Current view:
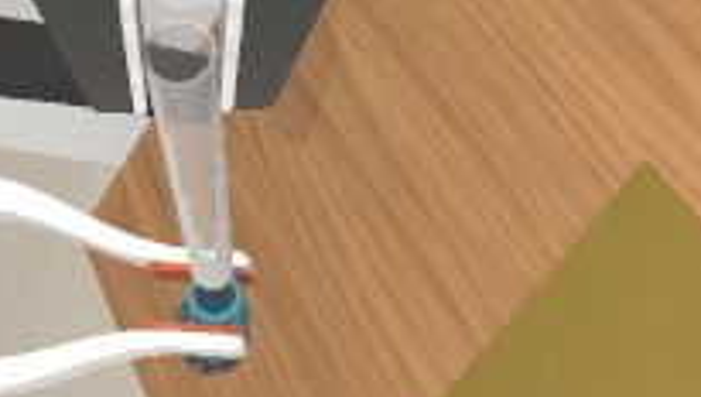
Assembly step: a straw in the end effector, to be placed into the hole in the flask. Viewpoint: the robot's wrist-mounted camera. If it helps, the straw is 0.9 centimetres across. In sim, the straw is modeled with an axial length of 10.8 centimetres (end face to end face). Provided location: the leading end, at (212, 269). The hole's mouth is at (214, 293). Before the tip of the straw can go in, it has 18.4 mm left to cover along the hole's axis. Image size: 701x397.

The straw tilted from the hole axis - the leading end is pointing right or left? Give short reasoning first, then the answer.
Leading end at (212, 269)
50 mm back along its center line: (201, 198)
If it were straight, that would be at (213, 209)
The difference has a component of 12.4 px left
At about 5.91 px/mm, that's 12.4 / 5.91 = 2.1 mm
Its tail end leans asin(2.1 / 50) = 2° that way, so its leading end points right
Answer: Right

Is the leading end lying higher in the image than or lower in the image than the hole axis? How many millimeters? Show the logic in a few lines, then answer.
Leading end at (212, 269), hole at (214, 293)
Gap along the axis ≈ 18.4 mm
Pushed straight in, it lands at (212, 285)
Its miss has a component of 8.5 px up in the image
Scale that way ≈ 4.27 px/mm
Offset = 8.5 / 4.27 = 2.0 mm
Answer: Higher, 2.0 mm

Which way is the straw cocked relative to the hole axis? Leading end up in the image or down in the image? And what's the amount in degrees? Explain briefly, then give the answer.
Leading end at (212, 269)
50 mm back along its center line: (201, 198)
If it were straight, that would be at (213, 209)
The difference has a component of 11.5 px up in the image
At about 5.71 px/mm, that's 11.5 / 5.71 = 2.0 mm
Its tail end leans asin(2.0 / 50) = 2° that way, so its leading end points down in the image
Answer: Down, 2°

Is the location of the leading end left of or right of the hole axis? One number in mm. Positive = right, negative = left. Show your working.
Leading end at (212, 269), hole at (214, 293)
Gap along the axis ≈ 18.4 mm
Pushed straight in, it lands at (212, 285)
Its miss has a component of 2.9 px left
Scale that way ≈ 4.34 px/mm
Offset = 2.9 / 4.34 = 0.7 mm
Answer: -0.7
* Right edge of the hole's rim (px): (235, 293)
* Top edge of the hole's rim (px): (214, 273)
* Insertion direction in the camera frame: [0.00, 0.20, 0.98]
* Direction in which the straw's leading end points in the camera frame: [0.04, 0.24, 0.97]
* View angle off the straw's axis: 14°
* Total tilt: 3°
